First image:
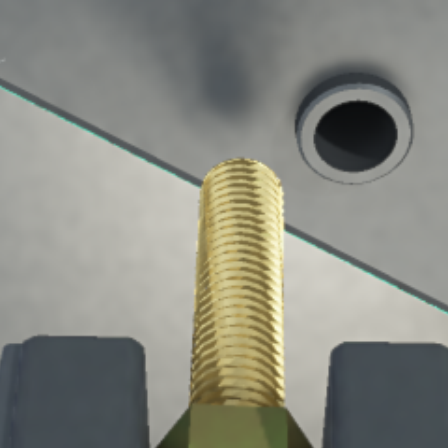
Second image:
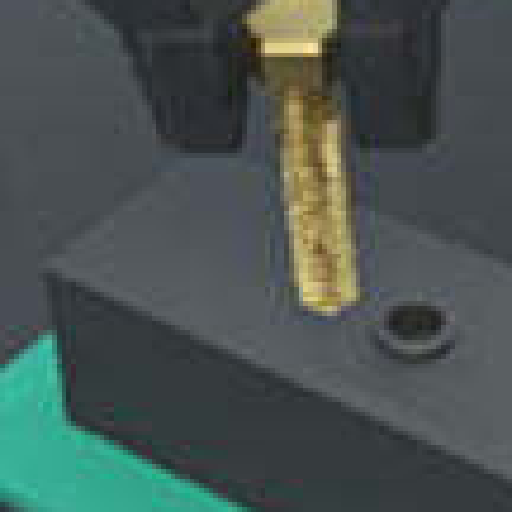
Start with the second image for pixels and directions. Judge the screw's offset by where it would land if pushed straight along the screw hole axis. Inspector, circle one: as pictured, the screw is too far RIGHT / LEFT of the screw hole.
Left

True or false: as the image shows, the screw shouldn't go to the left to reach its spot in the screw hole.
True

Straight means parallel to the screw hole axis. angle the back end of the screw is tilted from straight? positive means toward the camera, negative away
+2°

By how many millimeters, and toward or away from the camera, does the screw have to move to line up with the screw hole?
1.0 mm away from the camera.

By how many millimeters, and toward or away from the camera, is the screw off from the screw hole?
1.0 mm toward the camera.

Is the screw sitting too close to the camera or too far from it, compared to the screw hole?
Too close

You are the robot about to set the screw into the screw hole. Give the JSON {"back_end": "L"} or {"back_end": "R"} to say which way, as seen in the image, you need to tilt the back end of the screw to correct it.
{"back_end": "R"}
